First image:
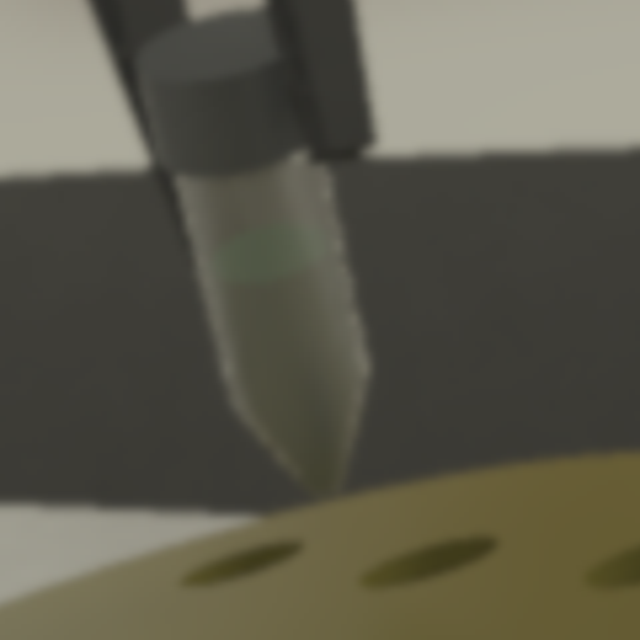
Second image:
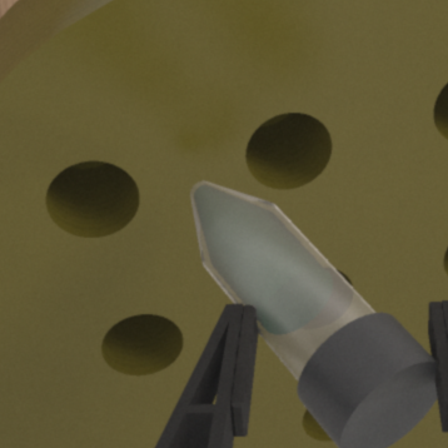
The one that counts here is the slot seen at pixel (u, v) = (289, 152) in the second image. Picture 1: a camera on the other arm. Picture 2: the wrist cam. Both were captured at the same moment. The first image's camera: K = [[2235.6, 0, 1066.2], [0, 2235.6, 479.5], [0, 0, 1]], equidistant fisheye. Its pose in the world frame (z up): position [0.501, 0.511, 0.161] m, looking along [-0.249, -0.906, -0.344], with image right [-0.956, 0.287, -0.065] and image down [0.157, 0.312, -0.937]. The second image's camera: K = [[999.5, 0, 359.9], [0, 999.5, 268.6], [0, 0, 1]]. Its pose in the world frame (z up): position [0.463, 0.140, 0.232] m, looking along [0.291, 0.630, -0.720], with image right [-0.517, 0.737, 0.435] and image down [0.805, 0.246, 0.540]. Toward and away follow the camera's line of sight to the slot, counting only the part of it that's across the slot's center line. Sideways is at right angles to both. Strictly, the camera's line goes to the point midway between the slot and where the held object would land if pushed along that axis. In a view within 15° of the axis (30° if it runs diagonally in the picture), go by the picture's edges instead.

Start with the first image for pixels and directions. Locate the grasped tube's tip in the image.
x=325, y=487
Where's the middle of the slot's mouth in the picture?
x=428, y=561
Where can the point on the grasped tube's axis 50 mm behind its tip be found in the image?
x=243, y=136
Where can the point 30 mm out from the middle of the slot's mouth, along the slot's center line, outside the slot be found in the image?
x=362, y=325
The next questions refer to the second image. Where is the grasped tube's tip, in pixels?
x=200, y=190
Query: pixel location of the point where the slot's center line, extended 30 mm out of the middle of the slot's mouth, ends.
x=326, y=234
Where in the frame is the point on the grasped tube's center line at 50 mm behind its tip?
x=350, y=361
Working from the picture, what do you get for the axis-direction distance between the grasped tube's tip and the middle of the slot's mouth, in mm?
9 mm
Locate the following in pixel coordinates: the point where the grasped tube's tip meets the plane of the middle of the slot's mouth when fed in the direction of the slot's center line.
x=192, y=165
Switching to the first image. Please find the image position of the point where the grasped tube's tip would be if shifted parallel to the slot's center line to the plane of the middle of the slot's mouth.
x=345, y=556
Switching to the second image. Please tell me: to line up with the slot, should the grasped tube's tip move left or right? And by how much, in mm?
right, 19 mm
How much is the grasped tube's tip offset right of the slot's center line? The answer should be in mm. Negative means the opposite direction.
-19
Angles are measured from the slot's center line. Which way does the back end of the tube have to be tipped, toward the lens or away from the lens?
Toward the lens
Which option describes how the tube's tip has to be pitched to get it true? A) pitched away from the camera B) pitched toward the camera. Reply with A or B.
A
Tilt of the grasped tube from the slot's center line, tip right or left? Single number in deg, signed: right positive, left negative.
-17
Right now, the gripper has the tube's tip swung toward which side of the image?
Left
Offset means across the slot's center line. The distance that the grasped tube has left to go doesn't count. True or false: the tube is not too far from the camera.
True
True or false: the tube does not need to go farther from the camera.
False
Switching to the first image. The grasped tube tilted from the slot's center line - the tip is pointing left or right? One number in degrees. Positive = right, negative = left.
-2
